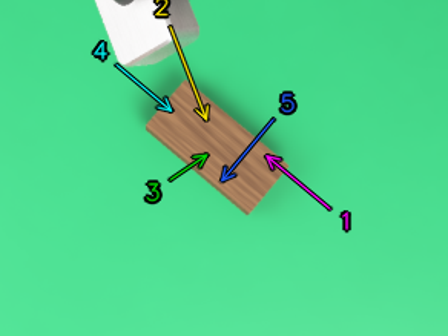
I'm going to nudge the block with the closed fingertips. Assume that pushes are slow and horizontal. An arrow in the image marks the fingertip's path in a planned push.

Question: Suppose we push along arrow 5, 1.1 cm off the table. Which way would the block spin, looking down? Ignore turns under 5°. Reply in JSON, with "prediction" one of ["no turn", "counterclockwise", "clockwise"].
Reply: {"prediction": "clockwise"}
